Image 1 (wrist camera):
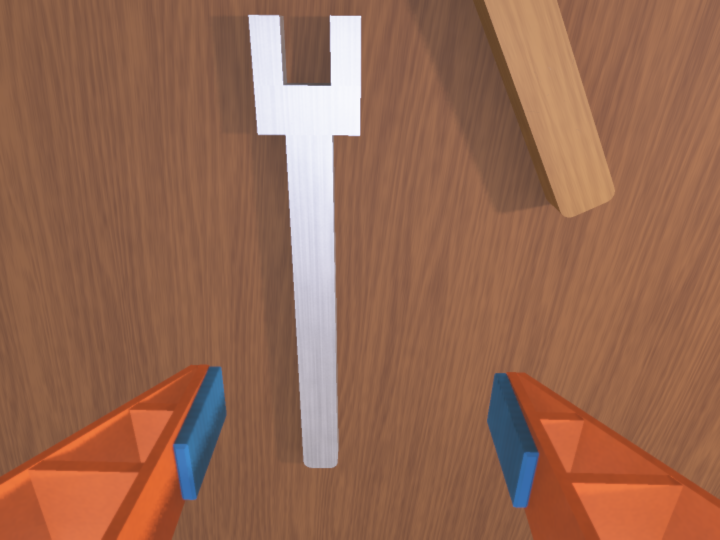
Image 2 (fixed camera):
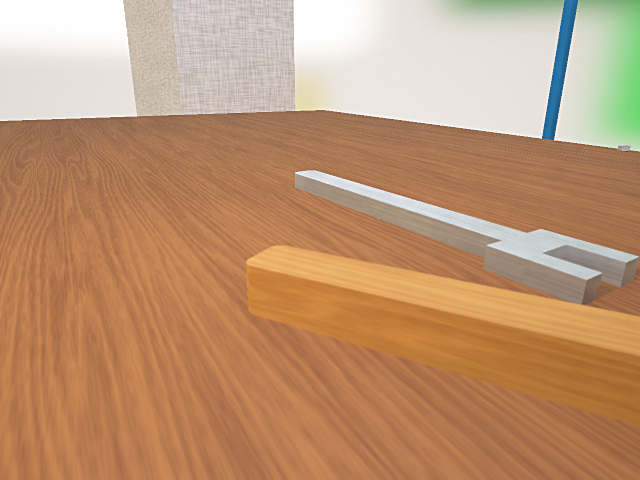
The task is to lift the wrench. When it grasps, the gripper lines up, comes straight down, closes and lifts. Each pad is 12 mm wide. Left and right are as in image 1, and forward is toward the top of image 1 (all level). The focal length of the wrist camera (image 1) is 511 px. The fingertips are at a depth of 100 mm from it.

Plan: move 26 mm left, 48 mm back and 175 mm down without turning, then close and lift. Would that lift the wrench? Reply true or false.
true

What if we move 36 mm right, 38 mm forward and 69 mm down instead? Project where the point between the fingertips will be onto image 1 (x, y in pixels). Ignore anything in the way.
(486, 130)

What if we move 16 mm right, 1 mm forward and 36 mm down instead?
(421, 300)

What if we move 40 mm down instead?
(359, 296)

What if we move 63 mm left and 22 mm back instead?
(65, 475)

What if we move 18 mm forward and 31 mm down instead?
(359, 246)

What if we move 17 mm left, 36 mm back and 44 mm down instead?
(303, 395)

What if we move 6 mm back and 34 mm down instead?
(359, 328)

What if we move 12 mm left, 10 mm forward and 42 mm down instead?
(313, 257)
